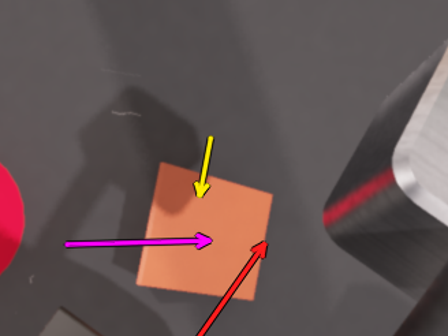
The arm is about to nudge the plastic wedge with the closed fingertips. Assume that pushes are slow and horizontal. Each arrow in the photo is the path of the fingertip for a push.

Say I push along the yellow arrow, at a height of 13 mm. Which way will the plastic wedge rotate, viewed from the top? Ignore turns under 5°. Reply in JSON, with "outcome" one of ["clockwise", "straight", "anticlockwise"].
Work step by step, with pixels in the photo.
The push goes from (210, 137) to (199, 195).
In the photo, it goes mostly down.
The center of mass is at (192, 232).
The push's line passes through the center of mass.
Pushing down, through the center of mass, slides it with almost no turn.
Answer: {"outcome": "straight"}
